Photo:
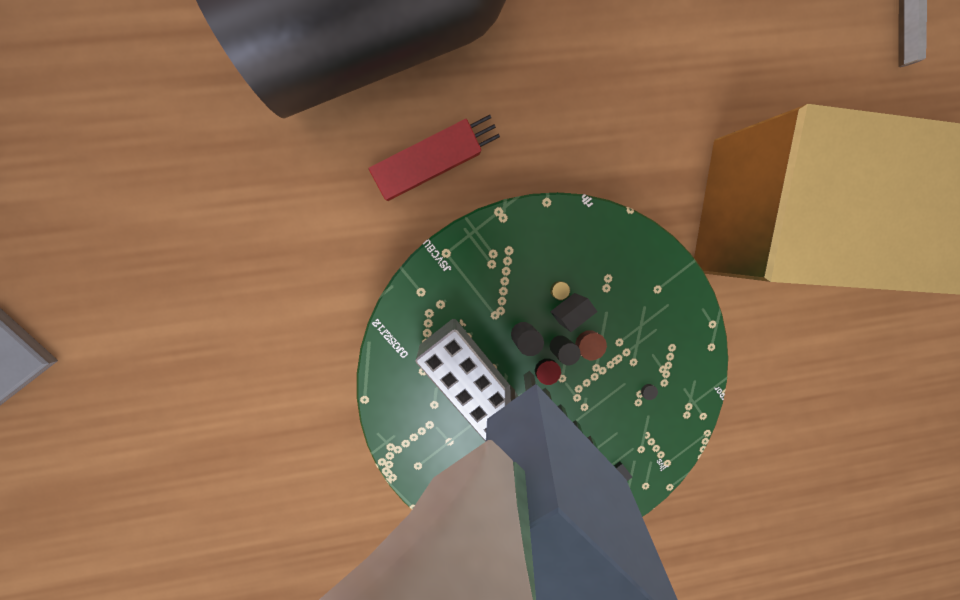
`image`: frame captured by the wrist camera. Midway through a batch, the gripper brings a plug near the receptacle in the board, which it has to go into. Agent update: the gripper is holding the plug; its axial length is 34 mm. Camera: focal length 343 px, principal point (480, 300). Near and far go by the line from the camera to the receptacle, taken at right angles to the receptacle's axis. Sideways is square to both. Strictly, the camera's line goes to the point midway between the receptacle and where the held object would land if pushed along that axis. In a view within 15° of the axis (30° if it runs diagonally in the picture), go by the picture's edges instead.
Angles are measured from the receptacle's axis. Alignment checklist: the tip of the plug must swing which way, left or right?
left

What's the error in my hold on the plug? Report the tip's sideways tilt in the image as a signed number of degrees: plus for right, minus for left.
11°

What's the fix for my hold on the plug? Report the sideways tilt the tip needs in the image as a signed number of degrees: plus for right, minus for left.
-11°

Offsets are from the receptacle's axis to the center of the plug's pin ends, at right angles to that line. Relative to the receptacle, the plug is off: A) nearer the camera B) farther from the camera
B

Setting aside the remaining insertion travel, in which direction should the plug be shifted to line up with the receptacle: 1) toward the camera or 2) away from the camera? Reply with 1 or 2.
1

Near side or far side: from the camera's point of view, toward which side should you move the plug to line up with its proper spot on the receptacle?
Near side

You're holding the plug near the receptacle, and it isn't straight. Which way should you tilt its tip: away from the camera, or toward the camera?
away

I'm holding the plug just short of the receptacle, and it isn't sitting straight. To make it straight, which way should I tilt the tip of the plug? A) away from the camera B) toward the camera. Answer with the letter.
A

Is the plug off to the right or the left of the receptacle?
It's off to the right.

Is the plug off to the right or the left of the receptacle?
It's off to the right.

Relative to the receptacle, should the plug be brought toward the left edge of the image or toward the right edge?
It should be brought toward the left edge.

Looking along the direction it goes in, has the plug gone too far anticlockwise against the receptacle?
Yes
